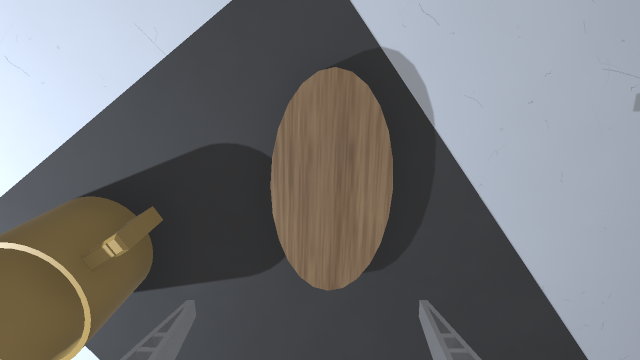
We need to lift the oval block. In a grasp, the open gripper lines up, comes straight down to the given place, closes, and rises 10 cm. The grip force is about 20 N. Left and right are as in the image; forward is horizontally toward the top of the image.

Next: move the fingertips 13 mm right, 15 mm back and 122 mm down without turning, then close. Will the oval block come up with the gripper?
Yes.

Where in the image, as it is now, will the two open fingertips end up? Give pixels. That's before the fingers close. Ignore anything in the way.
(270, 229) and (398, 228)

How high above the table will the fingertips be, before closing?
10 mm

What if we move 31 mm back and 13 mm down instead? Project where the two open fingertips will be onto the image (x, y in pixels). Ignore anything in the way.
(209, 348) and (408, 349)
